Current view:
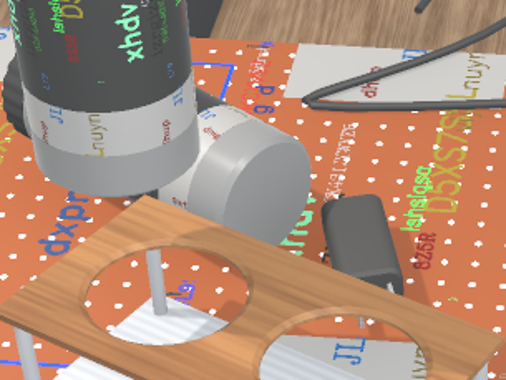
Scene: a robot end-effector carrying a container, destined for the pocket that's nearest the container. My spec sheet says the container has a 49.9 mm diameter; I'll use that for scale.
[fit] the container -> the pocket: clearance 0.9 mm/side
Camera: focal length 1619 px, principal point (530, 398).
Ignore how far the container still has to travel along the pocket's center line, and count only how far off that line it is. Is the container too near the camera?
No
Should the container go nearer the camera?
Yes
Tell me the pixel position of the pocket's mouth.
(166, 289)
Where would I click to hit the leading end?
(119, 154)
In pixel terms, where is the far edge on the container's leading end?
(114, 115)
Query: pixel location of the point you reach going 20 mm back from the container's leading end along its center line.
(111, 99)
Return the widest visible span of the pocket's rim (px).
163
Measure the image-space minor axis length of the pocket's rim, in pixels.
98
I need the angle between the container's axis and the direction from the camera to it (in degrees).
57
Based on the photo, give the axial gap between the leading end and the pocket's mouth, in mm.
42.9
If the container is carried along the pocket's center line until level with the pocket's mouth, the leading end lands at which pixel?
(134, 264)
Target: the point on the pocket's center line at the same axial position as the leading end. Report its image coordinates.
(152, 179)
